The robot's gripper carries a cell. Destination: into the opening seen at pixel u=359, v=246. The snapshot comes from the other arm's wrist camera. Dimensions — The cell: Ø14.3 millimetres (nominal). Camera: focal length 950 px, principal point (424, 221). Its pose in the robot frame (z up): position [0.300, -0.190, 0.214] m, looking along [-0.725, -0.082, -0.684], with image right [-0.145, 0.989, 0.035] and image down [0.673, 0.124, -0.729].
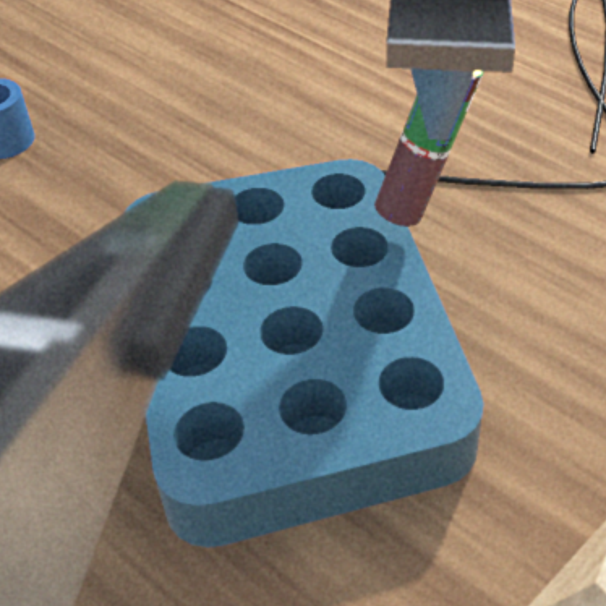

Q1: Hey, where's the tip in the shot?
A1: (397, 211)
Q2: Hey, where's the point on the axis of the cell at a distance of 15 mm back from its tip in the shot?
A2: (414, 170)
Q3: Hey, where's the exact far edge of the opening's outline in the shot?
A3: (360, 227)
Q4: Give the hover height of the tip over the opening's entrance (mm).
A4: 9.1
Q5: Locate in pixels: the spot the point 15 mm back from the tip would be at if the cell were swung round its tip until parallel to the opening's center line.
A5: (398, 172)
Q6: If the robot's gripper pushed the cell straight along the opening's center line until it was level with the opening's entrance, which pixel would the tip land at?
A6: (397, 234)
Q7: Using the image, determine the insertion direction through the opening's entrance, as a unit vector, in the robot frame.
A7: [0.00, 0.00, -1.00]
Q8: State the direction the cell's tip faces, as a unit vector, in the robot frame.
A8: [0.17, -0.28, -0.95]
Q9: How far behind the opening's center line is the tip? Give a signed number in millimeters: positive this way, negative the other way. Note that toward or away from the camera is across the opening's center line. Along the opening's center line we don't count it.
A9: 5.2
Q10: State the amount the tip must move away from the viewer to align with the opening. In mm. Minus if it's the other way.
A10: -5.2
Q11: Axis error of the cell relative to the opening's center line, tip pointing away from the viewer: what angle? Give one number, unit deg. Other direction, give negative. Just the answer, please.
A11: -7
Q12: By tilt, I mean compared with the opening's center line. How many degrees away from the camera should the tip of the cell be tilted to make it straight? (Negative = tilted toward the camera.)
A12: 7°
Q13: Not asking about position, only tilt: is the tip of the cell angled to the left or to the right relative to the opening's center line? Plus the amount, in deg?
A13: 18 deg left
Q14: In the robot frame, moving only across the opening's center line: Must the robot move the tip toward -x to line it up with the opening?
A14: No
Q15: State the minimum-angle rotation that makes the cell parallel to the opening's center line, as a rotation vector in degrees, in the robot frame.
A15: [16, 10, 0]
